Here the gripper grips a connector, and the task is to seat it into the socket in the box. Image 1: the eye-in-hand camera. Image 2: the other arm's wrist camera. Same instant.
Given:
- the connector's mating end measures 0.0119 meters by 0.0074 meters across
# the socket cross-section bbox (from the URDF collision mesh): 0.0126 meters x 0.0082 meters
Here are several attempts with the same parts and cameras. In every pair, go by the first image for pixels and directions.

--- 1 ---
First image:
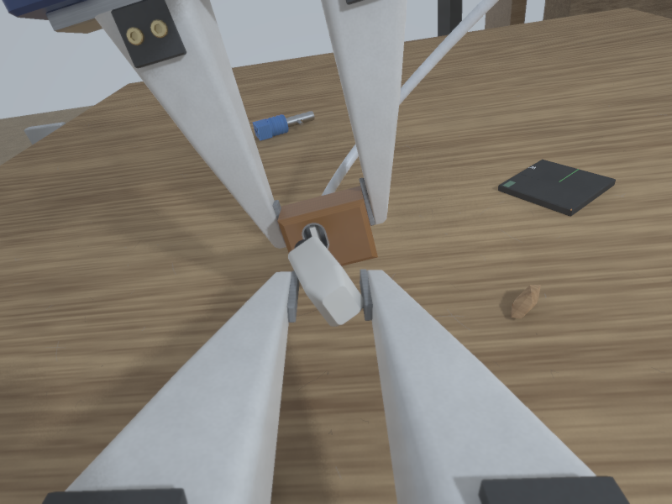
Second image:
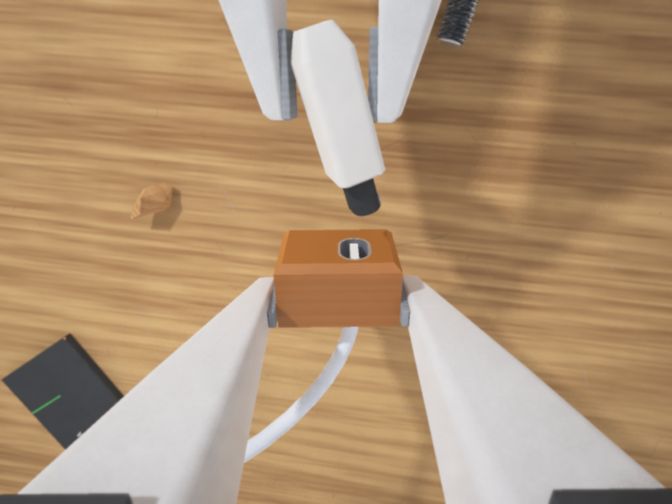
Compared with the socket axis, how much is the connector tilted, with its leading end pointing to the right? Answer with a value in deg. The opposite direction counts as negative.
-13.8
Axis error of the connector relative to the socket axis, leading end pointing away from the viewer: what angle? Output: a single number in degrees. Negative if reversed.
8.2
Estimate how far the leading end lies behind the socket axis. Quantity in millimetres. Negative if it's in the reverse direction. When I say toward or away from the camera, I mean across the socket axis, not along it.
0.3

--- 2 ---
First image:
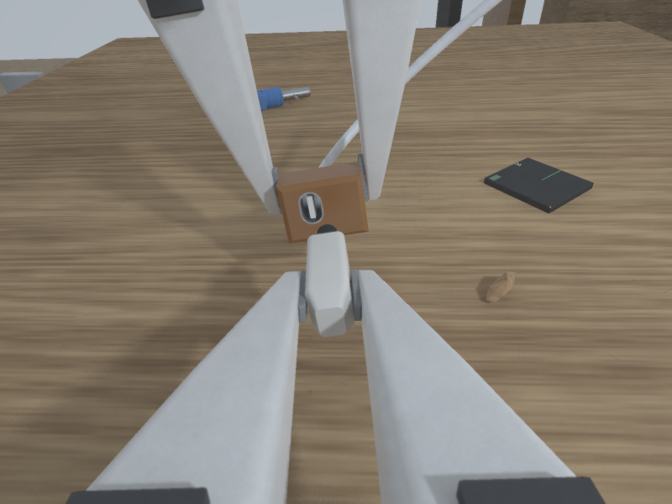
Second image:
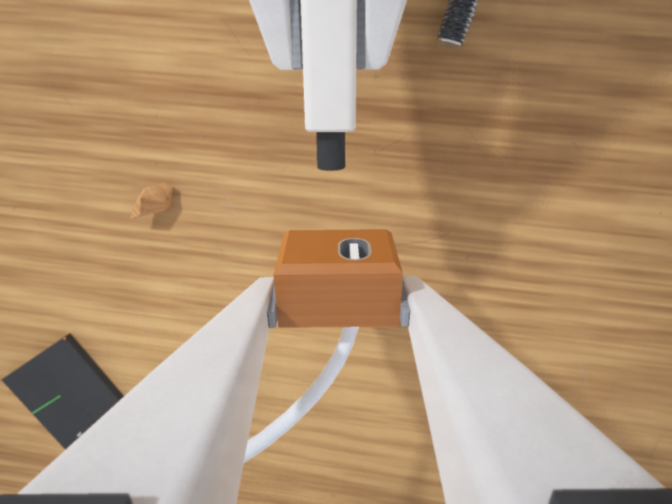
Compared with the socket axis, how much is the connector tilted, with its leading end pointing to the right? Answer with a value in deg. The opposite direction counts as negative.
-0.7
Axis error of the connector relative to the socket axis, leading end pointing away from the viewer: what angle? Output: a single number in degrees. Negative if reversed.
-4.8
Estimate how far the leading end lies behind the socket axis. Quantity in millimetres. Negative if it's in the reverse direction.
2.3

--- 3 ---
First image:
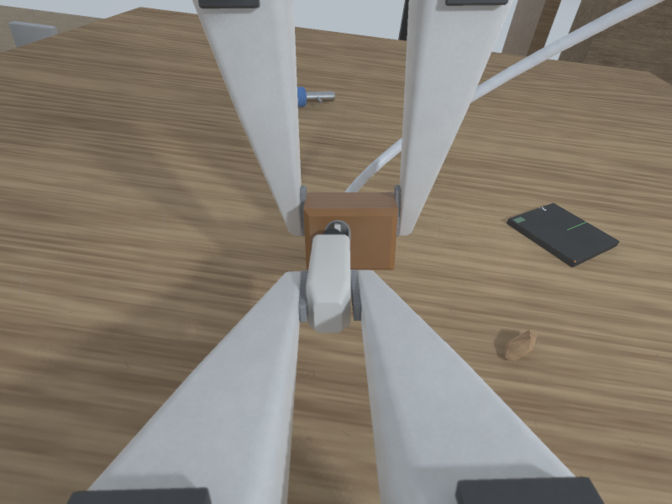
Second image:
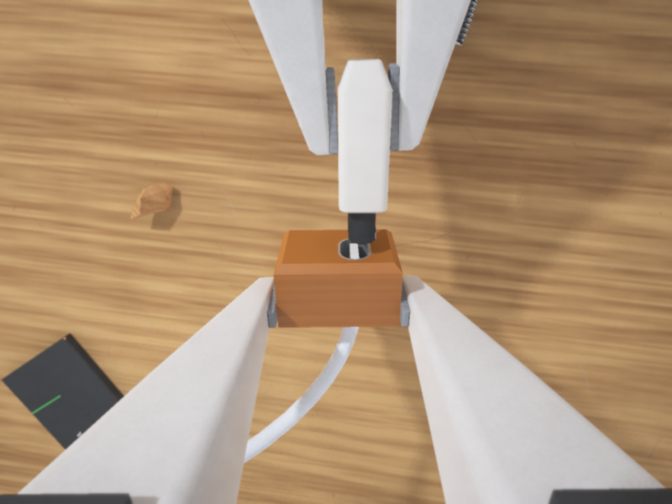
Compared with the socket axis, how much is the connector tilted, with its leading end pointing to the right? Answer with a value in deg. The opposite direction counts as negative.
0.0
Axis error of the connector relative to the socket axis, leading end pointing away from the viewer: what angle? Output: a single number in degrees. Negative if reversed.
-0.5
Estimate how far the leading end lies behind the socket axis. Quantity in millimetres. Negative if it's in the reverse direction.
0.3

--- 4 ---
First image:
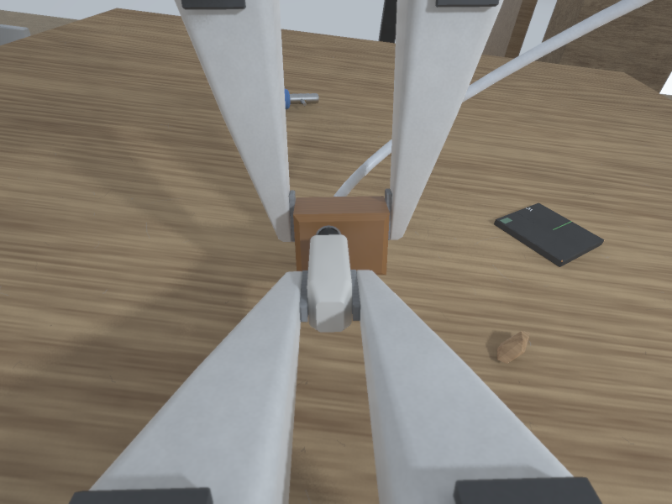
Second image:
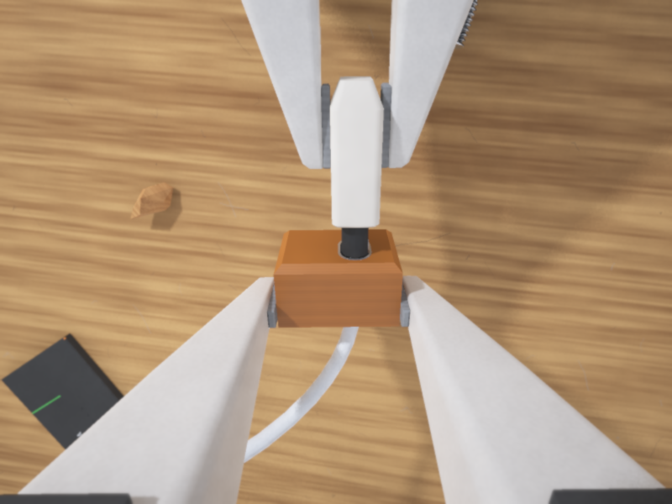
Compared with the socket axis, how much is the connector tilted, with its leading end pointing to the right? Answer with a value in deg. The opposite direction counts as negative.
0.0
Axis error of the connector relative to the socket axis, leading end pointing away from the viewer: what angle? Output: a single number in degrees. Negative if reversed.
0.0
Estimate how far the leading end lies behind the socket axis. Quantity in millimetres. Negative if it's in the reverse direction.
0.0

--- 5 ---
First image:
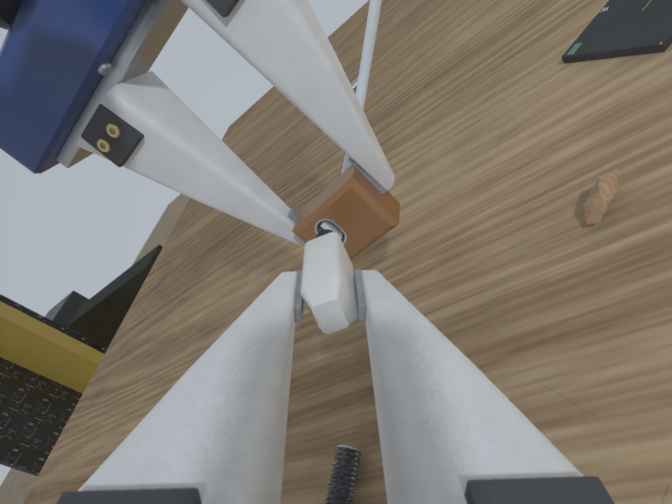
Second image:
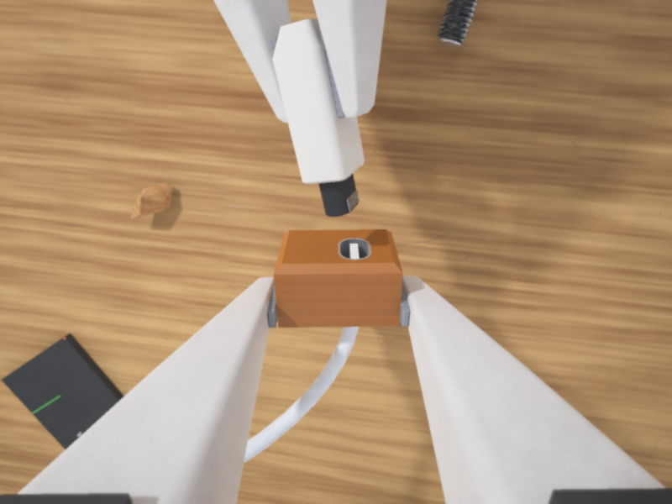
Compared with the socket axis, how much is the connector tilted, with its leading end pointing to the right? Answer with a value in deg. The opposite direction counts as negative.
-7.9
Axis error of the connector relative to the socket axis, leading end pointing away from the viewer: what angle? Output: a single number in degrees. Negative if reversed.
8.3
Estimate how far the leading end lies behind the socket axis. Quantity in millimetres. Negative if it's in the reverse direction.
-3.6
